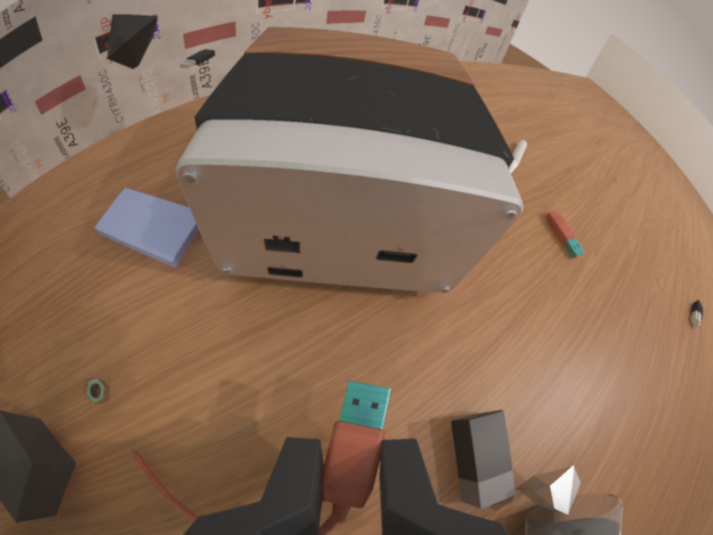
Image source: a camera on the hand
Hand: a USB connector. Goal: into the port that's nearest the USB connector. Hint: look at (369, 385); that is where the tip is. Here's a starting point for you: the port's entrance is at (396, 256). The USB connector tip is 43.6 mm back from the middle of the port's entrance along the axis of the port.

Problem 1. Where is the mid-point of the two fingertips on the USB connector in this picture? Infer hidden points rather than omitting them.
(351, 460)

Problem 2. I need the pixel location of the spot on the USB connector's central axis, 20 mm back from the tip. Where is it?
(354, 452)

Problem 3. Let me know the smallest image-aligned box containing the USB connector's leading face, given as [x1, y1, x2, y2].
[348, 379, 390, 389]

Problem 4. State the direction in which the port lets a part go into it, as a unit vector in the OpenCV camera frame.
[0.02, -0.87, 0.50]

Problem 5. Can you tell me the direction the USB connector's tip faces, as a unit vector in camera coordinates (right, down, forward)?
[0.21, -0.86, 0.46]

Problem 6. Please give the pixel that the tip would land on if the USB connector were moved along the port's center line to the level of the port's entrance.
(369, 254)

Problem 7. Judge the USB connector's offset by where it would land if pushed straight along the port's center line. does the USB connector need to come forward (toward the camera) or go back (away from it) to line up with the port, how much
back, 2 mm

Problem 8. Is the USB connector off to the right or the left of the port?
It's off to the left.

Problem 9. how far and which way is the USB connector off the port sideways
9 mm left

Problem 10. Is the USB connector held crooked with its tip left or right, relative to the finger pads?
Right

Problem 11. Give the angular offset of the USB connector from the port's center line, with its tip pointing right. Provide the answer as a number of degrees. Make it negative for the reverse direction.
11

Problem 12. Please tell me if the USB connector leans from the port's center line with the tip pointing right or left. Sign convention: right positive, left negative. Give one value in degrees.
11

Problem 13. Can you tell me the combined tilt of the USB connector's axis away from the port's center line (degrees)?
11
